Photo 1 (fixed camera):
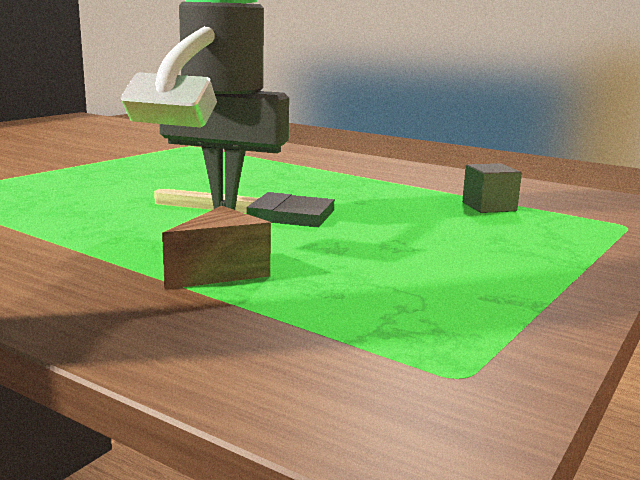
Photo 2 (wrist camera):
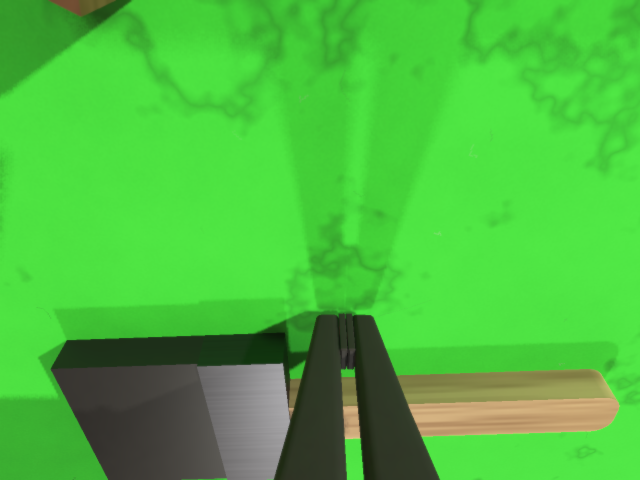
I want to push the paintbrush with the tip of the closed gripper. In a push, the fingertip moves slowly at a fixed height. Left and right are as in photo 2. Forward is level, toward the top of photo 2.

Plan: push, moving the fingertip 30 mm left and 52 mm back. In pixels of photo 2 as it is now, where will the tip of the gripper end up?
(259, 426)

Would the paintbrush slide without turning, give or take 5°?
Yes.

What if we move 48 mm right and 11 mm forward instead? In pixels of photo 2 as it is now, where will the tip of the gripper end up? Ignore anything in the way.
(507, 294)
